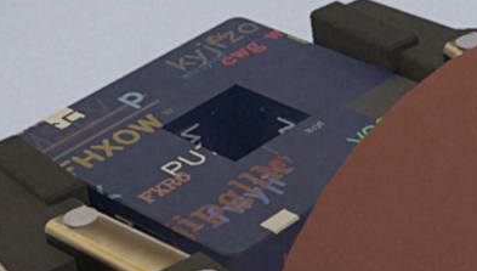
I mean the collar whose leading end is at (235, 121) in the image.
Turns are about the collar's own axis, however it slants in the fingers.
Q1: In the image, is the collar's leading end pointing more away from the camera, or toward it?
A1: Toward

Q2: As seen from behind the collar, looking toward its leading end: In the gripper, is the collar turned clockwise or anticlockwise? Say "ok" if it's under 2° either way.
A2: Clockwise
